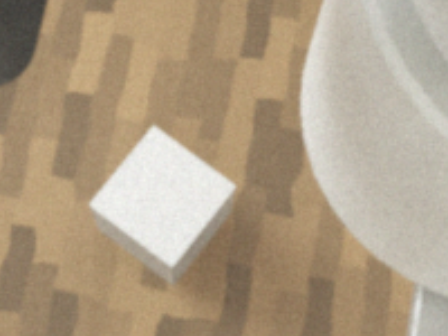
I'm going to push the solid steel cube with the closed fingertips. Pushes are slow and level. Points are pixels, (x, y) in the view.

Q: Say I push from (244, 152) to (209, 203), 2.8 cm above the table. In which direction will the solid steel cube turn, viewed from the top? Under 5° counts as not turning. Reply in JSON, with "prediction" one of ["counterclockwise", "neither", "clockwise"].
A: {"prediction": "clockwise"}
